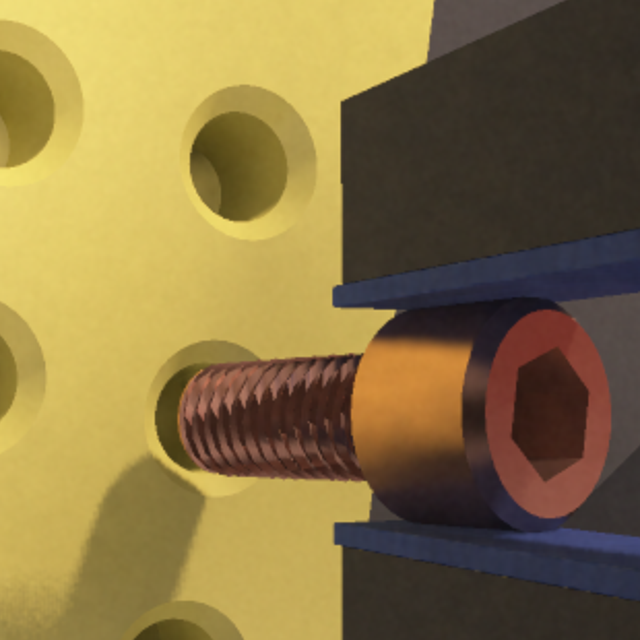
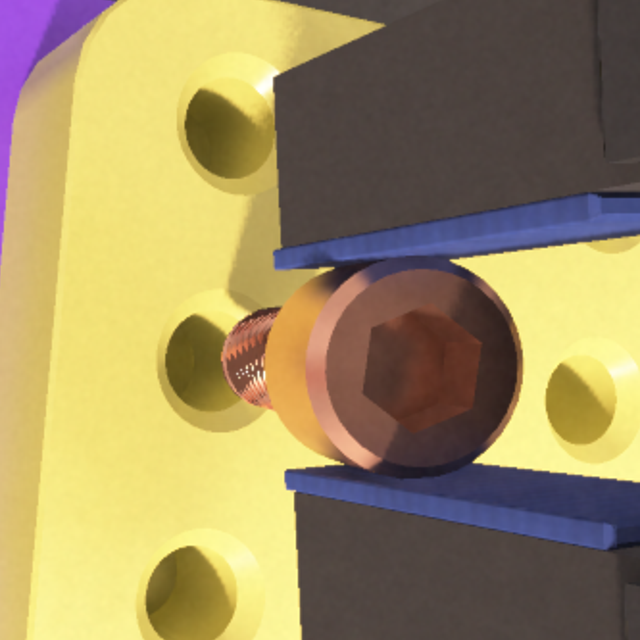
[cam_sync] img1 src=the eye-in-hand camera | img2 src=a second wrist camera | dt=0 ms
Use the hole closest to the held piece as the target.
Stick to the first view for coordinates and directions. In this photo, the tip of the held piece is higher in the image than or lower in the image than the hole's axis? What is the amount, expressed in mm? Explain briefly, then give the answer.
Leading end at (217, 419), hole at (215, 418)
Gap along the axis ≈ 5.0 mm
Pushed straight in, it lands at (192, 419)
Its miss has a component of 1.4 px toward the bottom of the picture
Scale that way ≈ 10.84 px/mm
Offset = 1.4 / 10.84 = 0.1 mm
Answer: 0.1 mm lower

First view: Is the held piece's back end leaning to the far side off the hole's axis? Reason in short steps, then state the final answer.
If it were straight, the held piece would be seen about 28° from end-on
It's seen about 42° from end-on
Its back end leans 42 - 28 = 14° to the far side, so its leading end points to the near side
Answer: yes

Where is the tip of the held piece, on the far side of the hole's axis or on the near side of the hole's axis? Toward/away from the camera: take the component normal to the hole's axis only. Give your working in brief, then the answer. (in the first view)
The first view: leading end at (217, 419), hole at (215, 418)
The second view: leading end at (269, 358), hole at (221, 360)
Let g be the gap along the axis, d the offset away from the first view's camera, and s the offset downward in the first view
s ≈ 0.1 mm
In the first view it looks 0.2 mm out along the axis: 0.47 g + 0.88 d = 0.2
In the second view it looks 4.6 mm out along the axis: 0.5 g - 0.87 d - 0.04 s = 4.6
Solving: g = 5.0 mm, d = -2.4 mm
Answer: near side

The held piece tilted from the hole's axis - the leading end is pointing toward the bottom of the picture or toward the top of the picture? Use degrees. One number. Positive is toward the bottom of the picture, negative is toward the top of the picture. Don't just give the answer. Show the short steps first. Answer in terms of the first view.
Leading end at (217, 419)
30 mm back along its center line: (526, 414)
If it were straight, that would be at (444, 421)
The difference has a component of 7.4 px toward the top of the picture
At about 15.47 px/mm, that's 7.4 / 15.47 = 0.5 mm
Its back end leans asin(0.5 / 30) = 1° that way, so its leading end points toward the bottom of the picture
Answer: +1
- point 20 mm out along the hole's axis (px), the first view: (341, 418)
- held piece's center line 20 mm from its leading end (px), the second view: (352, 363)
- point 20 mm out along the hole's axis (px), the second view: (343, 360)
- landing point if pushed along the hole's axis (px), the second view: (242, 358)

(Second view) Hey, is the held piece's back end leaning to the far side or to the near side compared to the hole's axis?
near side

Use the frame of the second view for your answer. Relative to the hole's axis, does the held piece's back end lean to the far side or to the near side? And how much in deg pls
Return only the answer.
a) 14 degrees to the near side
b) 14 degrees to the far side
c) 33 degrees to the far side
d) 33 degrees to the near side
a
